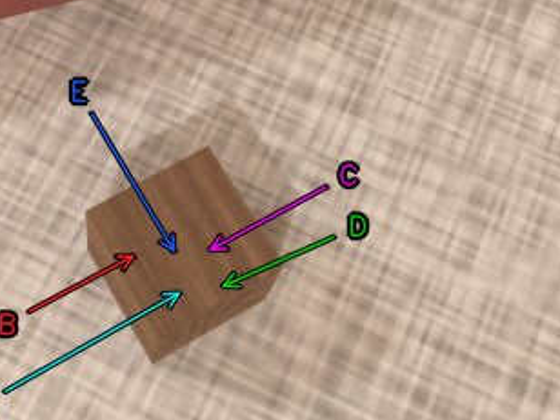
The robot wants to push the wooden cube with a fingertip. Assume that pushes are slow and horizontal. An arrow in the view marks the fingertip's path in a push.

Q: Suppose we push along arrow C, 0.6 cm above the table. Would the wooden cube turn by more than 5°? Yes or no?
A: No
